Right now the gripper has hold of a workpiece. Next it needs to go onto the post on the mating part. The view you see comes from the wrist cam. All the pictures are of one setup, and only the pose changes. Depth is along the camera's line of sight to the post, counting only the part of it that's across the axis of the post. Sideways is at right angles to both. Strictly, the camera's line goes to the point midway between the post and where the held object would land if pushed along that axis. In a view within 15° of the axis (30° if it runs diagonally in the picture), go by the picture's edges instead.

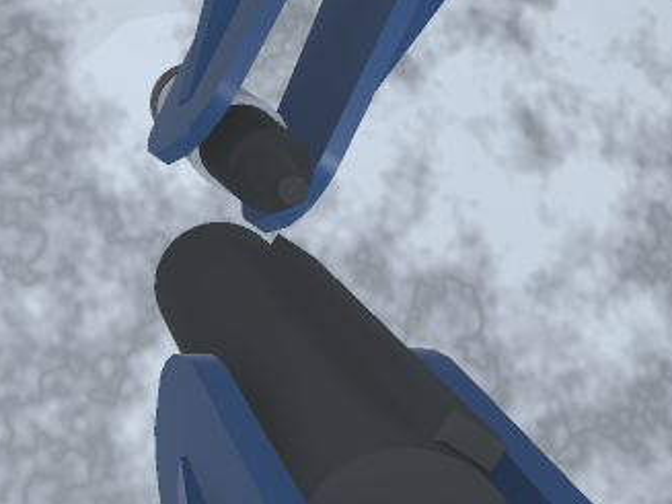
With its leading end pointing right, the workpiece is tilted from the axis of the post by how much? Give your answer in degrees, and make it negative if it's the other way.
-0.6
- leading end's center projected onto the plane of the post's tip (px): [217, 283]
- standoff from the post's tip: 1 mm

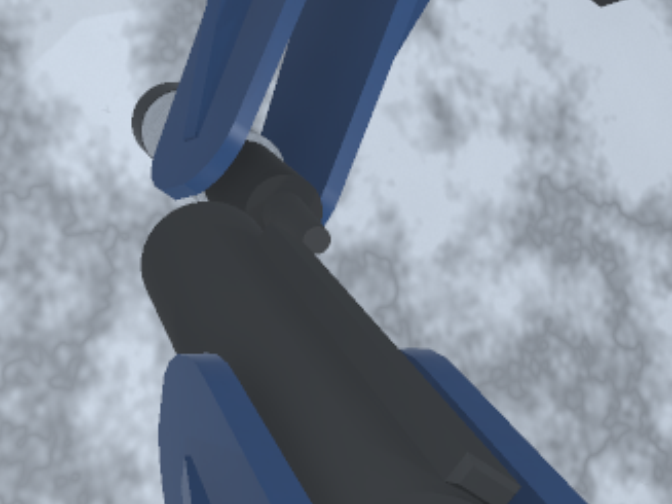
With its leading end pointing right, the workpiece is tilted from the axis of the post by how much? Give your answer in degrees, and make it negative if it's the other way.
+4.2
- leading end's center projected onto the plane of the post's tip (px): [186, 241]
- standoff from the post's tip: 7 mm

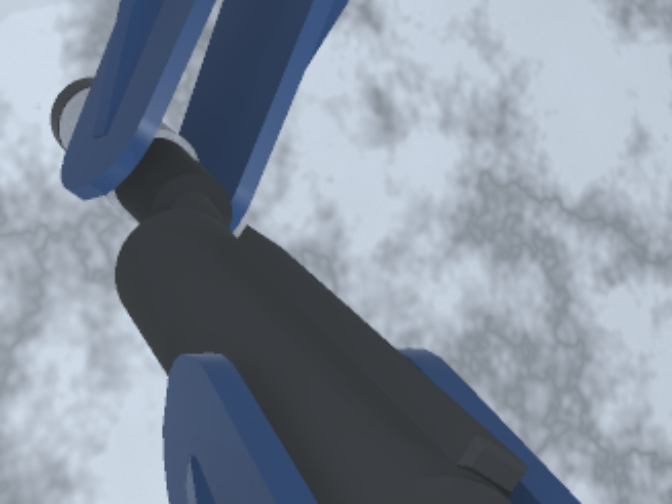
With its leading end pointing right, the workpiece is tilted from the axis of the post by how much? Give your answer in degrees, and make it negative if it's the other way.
+1.1
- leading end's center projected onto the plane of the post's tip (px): [177, 270]
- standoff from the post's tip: 0 mm

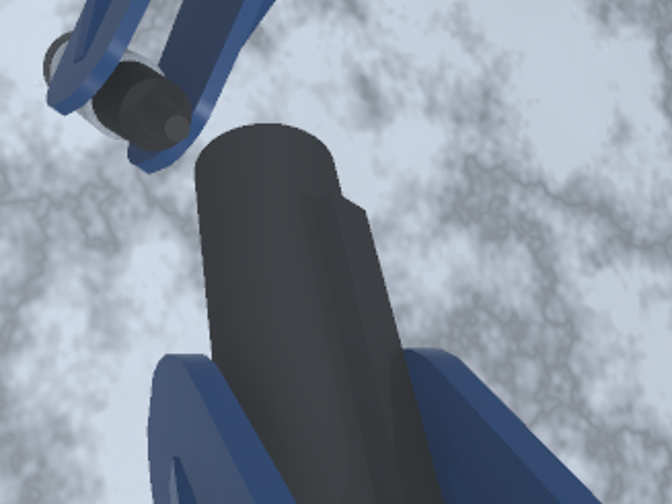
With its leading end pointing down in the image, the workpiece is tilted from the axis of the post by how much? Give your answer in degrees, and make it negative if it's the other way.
-34.2
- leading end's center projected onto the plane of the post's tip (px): [190, 127]
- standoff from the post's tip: 24 mm

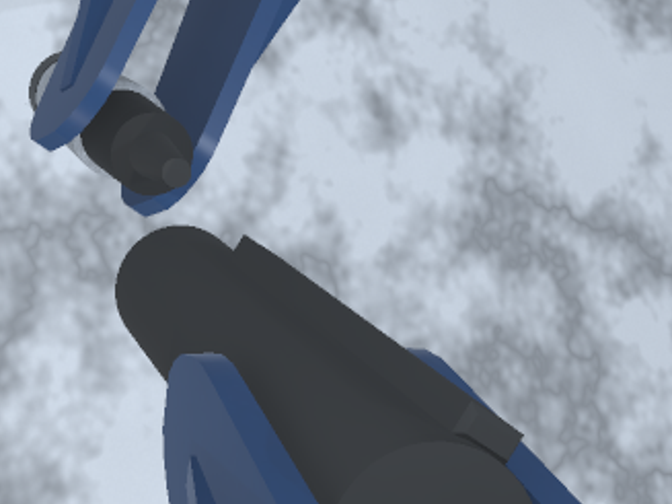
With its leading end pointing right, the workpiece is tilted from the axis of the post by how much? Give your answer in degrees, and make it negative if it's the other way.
-0.3
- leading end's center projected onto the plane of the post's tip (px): [174, 285]
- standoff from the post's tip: 1 mm

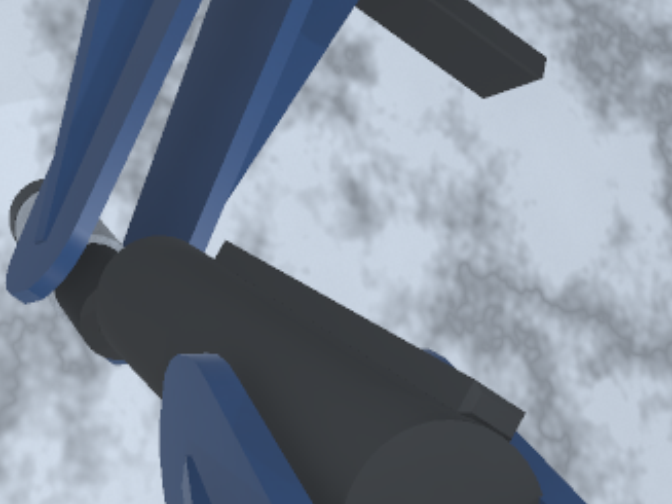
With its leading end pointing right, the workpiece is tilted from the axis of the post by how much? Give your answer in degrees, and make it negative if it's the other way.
-3.9
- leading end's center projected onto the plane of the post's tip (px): [137, 276]
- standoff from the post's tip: 8 mm

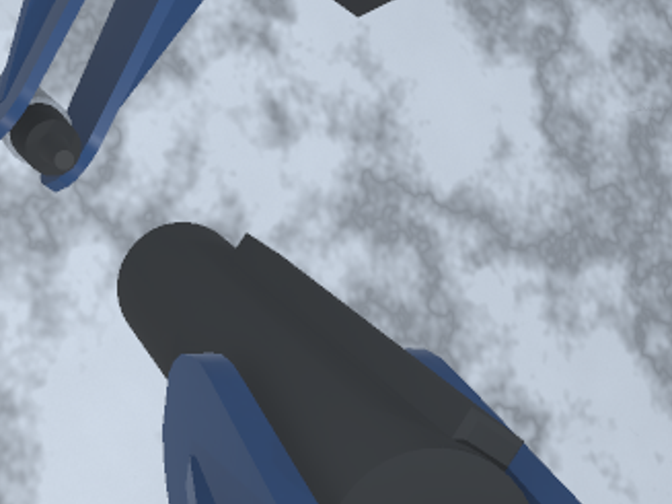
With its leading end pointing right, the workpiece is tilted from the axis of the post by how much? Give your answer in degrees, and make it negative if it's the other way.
0.0
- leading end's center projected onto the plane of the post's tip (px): [64, 159]
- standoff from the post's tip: 64 mm

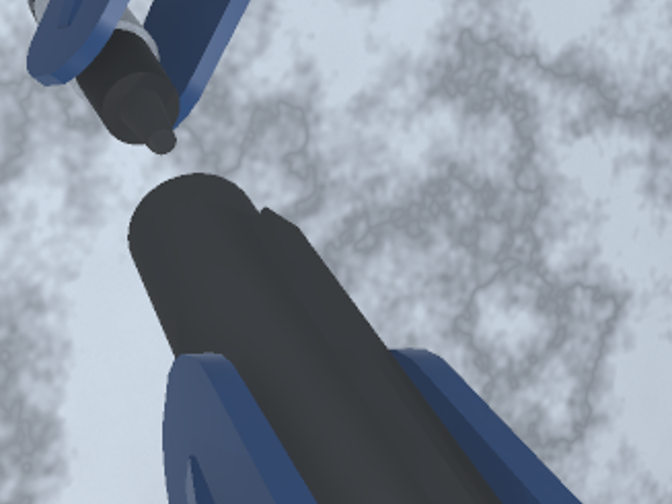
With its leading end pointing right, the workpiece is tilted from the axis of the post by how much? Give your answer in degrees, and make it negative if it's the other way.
+1.2
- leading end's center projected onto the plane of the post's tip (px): [161, 180]
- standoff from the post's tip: 12 mm
